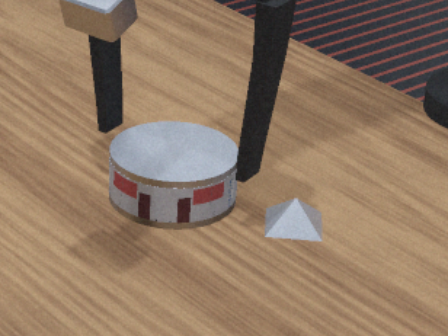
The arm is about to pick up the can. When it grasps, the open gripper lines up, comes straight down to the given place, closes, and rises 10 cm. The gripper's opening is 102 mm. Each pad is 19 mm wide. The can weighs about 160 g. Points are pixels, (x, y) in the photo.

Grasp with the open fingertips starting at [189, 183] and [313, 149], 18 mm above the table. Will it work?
No
